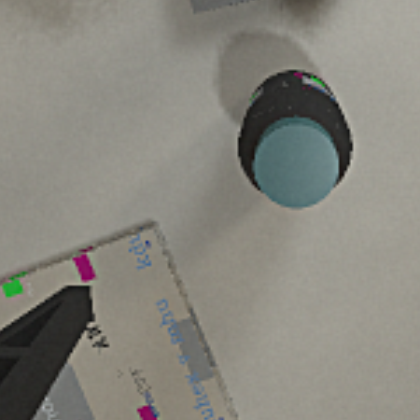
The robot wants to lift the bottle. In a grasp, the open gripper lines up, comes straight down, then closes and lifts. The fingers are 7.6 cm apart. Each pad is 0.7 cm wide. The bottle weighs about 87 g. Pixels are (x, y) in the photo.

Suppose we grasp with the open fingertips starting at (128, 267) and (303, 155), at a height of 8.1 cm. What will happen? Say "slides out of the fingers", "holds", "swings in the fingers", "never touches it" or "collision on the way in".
collision on the way in
